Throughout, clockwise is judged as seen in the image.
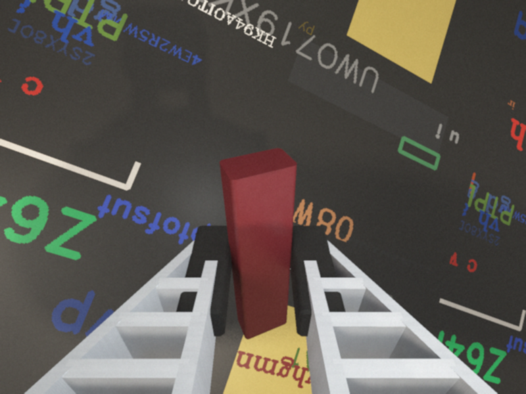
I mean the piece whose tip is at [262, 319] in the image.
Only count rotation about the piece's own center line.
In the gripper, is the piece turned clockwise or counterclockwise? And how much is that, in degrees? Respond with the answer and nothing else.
23.0° counterclockwise
